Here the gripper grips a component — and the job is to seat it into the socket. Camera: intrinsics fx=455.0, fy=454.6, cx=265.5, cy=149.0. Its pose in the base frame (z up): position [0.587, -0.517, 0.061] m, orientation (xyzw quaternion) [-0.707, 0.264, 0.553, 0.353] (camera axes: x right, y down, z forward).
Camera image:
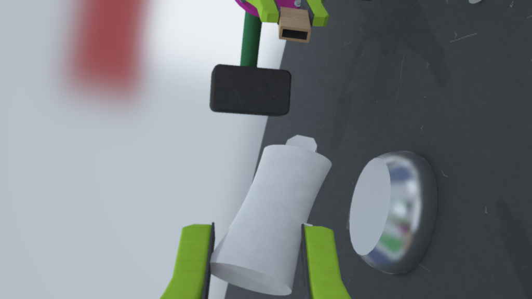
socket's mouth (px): (294, 34)
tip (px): (305, 138)
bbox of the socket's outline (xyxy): [281, 28, 308, 40]
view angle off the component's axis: 38.9°
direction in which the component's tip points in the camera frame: [0.31, -0.60, 0.74]
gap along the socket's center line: 70 mm
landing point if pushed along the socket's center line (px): (296, 49)
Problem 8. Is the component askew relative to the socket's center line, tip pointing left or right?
right
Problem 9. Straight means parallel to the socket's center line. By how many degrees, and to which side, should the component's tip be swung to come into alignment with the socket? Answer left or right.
17.1 degrees, left
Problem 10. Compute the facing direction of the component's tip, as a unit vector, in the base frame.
[0.09, 0.96, -0.27]
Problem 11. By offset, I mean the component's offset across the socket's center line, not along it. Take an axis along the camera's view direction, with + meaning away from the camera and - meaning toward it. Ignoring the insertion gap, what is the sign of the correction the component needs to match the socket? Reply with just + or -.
-
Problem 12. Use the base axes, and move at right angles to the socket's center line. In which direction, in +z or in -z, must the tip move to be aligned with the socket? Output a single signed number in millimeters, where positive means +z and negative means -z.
3
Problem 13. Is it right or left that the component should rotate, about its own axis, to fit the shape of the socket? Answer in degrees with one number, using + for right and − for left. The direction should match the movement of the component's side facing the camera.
5.8
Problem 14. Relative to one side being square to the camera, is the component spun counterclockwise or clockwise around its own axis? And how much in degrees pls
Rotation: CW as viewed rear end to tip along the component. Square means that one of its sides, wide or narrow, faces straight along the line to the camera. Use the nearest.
13.4° counterclockwise
